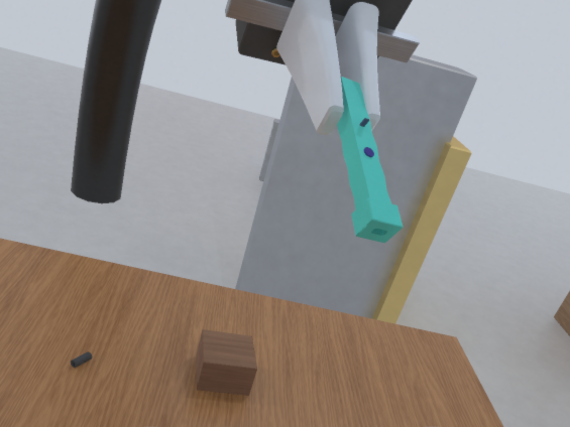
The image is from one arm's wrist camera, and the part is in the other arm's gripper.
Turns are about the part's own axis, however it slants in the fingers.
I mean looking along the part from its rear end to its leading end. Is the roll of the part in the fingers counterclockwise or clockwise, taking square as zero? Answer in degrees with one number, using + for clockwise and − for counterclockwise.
-8
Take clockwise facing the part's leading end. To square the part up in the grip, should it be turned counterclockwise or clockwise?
counterclockwise
